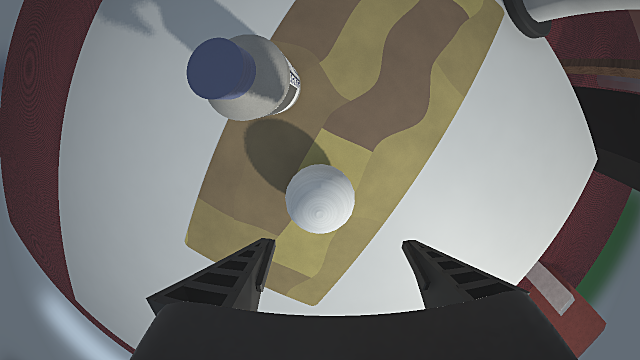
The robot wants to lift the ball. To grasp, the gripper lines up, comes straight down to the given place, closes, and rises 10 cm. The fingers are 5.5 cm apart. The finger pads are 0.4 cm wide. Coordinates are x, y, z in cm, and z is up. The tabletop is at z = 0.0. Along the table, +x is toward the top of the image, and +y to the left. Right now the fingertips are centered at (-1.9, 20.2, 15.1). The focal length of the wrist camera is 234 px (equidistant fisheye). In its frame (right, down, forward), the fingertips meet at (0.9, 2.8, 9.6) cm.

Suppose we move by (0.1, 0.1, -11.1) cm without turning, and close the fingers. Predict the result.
A finger catches its edge, and pushes it aside.

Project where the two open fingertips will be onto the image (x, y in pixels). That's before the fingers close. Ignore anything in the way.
(297, 169) and (360, 171)

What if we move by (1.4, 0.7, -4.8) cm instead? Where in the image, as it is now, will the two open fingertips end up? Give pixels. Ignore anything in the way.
(277, 177) and (369, 180)

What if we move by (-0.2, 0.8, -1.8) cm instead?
(266, 226) and (375, 229)
